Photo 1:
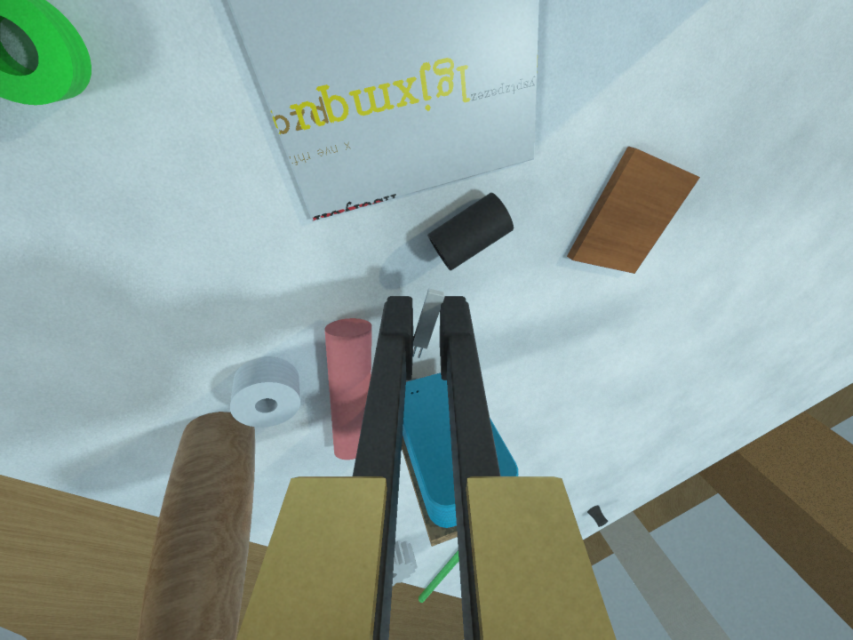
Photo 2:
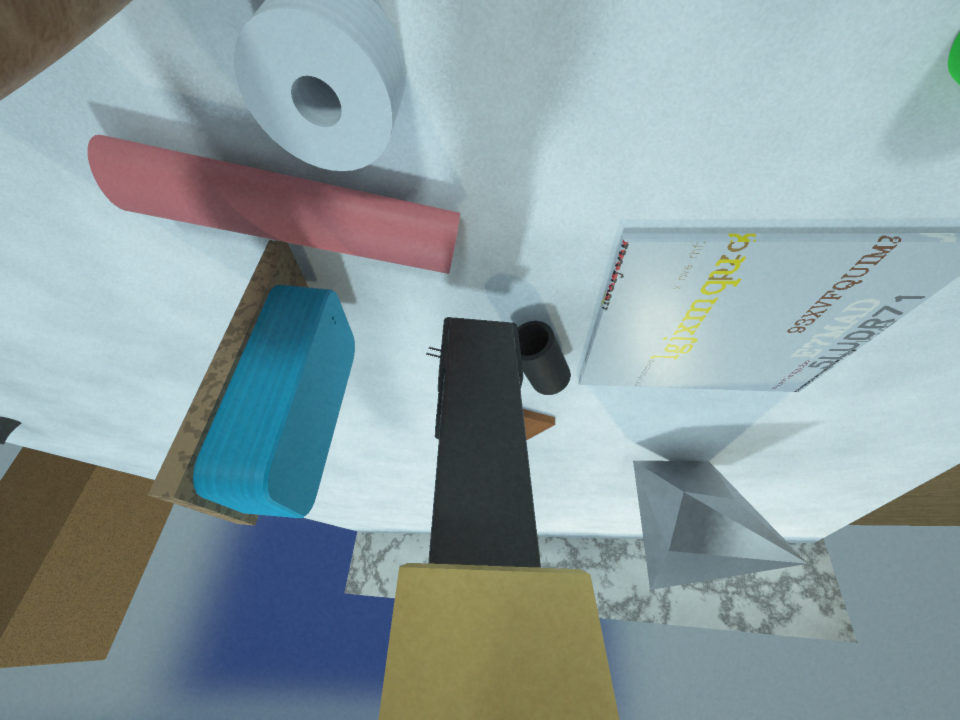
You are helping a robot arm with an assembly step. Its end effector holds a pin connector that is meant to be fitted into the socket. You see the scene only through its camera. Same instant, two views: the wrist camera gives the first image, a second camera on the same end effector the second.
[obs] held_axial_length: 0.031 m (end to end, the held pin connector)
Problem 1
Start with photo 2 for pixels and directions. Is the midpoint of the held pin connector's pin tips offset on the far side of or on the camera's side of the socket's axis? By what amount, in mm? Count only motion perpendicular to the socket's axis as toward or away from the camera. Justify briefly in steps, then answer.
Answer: Photo 2: tip at [427, 350], socket at [334, 320]
Photo 1: tip at [415, 356], socket at [414, 392]
Let g be the gap along the axis, d the offset away from photo 2's camera, and s the offset downward in photo 2
s ≈ 6.7 mm
In photo 2 it looks 27.1 mm out along the axis: 0.94 g + 0.34 d - 0.01 s = 27.1
In photo 1 it looks 1.7 mm across the axis (right is positive): 0.7 d + 0.71 s = 1.7
Solving: g = 30.5 mm, d = -4.4 mm
Final answer: Camera's side, 4.4 mm
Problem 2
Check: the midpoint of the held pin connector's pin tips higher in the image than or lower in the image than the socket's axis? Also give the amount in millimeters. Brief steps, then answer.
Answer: Tip at [427, 350], socket at [334, 320]
Gap along the axis ≈ 30.4 mm
Pushed straight in, it lands at [327, 341]
Its miss has a component of 21.6 px down in the image
Scale that way ≈ 3.25 px/mm
Offset = 21.6 / 3.25 = 6.6 mm
Final answer: Lower, 6.6 mm
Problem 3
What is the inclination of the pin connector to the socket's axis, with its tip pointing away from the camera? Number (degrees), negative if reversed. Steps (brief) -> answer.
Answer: If it were straight, the pin connector would be seen about 83° from end-on
It's seen about 99° from end-on
Its back end leans 99 - 83 = 16° away from the camera, so its tip points towards the camera
Final answer: -16
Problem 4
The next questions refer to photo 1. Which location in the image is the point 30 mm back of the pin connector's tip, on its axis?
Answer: [436, 293]
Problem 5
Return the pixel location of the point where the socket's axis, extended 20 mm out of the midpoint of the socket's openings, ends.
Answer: [412, 361]
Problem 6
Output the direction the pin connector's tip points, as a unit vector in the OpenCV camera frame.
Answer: [-0.26, 0.82, 0.51]
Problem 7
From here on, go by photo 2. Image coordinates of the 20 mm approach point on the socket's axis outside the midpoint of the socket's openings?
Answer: [397, 326]
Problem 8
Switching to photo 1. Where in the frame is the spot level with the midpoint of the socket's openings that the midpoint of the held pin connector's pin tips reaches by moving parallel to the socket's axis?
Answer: [419, 404]
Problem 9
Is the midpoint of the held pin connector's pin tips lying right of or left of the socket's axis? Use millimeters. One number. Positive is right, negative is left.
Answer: +1.7
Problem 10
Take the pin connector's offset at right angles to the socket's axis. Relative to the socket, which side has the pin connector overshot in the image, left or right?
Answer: Right
